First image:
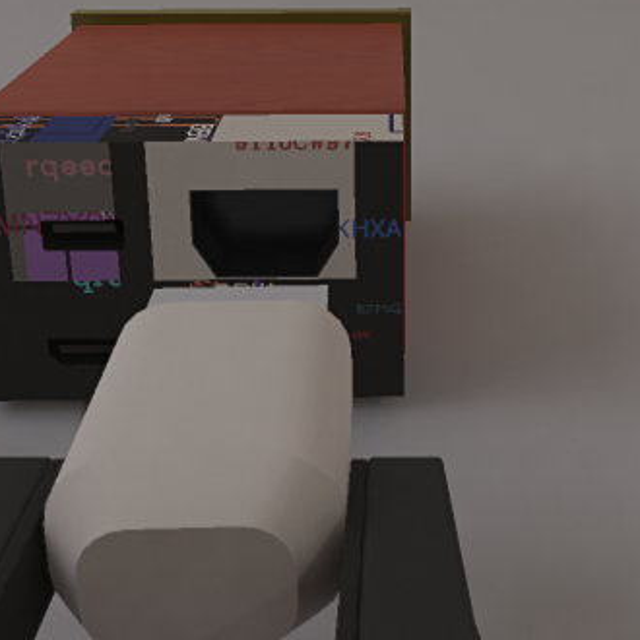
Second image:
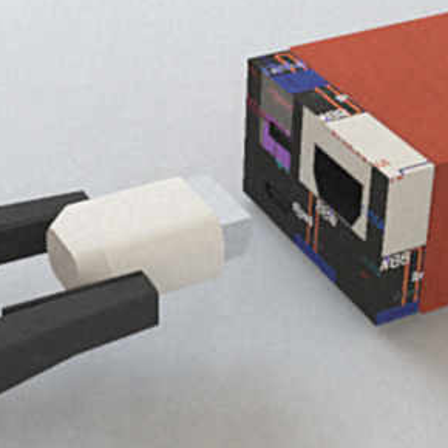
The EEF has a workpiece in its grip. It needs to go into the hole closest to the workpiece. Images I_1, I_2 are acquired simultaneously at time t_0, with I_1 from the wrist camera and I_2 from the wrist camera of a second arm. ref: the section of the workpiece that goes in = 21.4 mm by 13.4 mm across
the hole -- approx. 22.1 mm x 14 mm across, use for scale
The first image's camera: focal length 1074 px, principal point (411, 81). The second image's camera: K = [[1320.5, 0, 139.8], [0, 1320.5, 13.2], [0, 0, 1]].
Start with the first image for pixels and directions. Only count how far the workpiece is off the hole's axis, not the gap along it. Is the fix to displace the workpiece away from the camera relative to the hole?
Yes
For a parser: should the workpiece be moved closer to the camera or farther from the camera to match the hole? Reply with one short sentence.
It should be moved farther from the camera.
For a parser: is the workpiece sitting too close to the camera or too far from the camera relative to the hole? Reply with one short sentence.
It is too close to the camera.
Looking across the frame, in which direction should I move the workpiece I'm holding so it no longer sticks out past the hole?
To the left.
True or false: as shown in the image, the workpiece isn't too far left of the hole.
True
